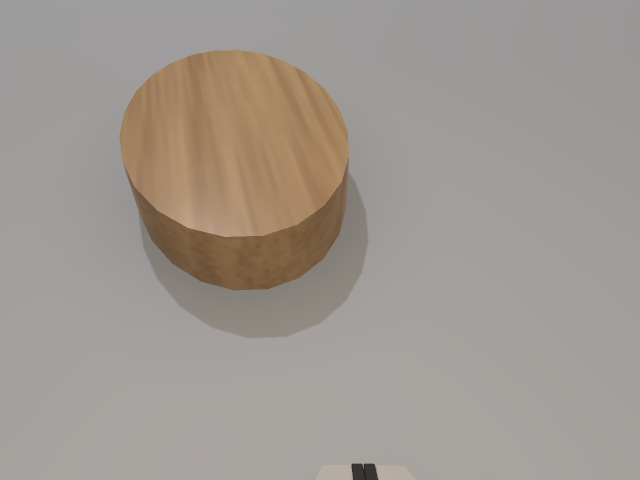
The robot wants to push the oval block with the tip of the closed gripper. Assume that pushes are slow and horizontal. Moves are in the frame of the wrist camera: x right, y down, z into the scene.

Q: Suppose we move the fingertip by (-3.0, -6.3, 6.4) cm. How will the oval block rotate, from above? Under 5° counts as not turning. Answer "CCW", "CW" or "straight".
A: straight
